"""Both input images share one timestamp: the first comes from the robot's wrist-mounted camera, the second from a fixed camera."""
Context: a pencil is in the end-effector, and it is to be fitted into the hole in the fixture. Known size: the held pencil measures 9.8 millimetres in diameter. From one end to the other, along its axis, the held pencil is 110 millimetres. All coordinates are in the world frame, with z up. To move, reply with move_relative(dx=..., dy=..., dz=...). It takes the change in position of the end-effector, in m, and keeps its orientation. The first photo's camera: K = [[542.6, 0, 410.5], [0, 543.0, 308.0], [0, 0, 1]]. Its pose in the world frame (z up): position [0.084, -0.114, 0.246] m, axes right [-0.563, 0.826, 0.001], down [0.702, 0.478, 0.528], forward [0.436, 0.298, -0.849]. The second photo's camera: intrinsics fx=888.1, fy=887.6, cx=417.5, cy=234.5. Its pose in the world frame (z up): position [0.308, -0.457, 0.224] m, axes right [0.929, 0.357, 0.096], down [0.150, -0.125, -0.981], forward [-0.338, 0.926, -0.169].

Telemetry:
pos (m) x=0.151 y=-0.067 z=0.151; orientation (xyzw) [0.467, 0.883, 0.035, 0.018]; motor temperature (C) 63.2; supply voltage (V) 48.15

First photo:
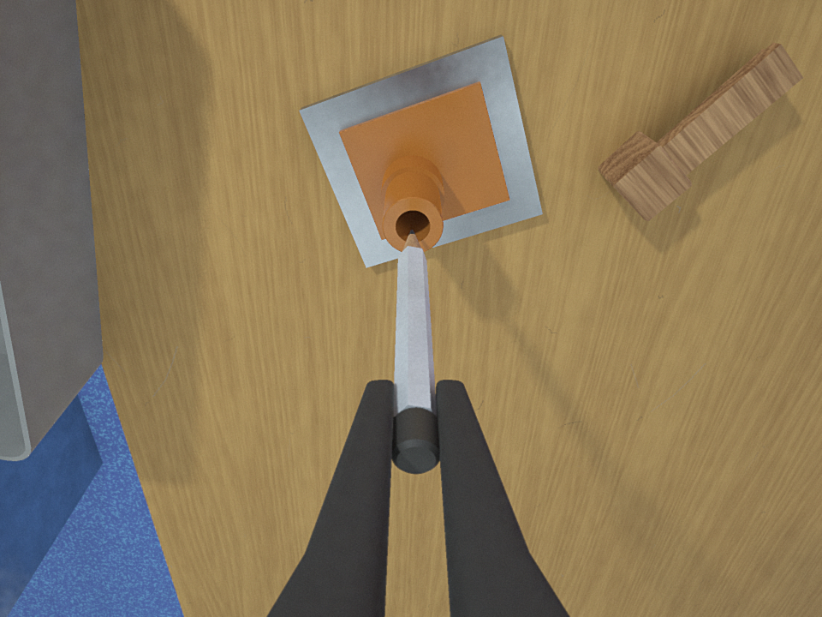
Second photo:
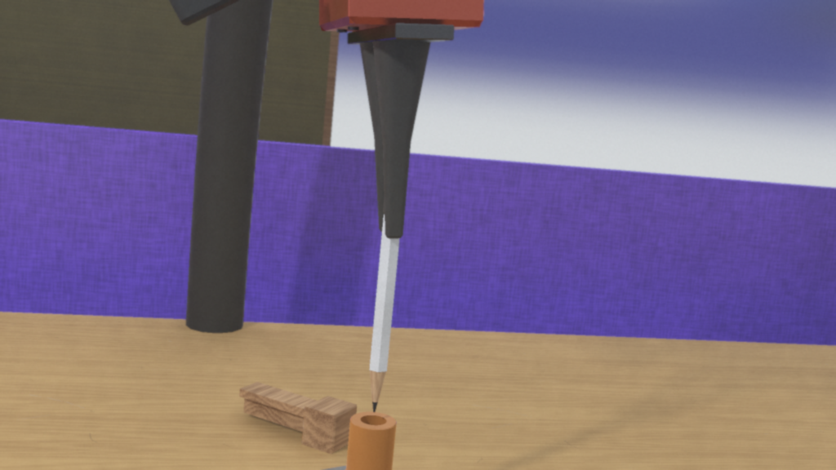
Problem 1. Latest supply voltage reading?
48.15 V
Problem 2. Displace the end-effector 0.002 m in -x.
move_relative(dx=-0.002, dy=0.000, dz=0.000)
